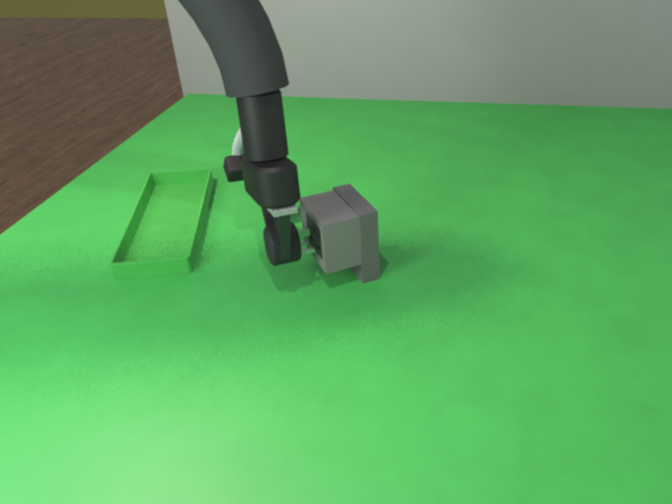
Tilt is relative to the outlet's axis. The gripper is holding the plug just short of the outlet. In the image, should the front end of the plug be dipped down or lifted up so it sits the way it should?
up

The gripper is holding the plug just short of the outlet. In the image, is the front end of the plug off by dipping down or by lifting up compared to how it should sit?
down
